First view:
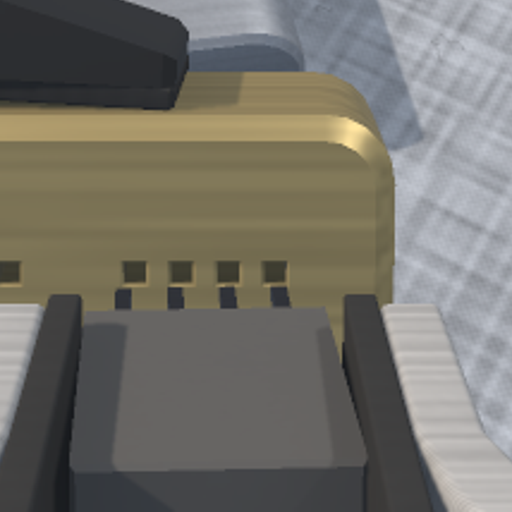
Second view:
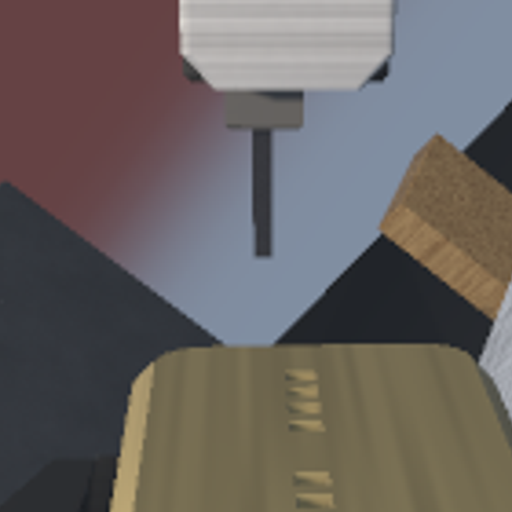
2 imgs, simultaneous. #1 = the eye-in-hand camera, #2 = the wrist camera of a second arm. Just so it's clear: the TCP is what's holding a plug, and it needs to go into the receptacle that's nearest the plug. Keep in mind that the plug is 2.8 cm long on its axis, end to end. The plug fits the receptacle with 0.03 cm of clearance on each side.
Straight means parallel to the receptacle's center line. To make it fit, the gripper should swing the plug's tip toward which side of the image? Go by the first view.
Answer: Right
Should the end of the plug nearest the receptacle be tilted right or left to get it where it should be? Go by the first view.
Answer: right
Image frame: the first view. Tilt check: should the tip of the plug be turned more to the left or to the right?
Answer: right
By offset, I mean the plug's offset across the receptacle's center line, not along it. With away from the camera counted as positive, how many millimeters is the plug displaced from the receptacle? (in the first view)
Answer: -2.5 mm
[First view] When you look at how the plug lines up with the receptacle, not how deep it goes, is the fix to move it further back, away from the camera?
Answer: Yes
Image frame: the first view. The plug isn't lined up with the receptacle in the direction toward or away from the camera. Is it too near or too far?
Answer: Too near
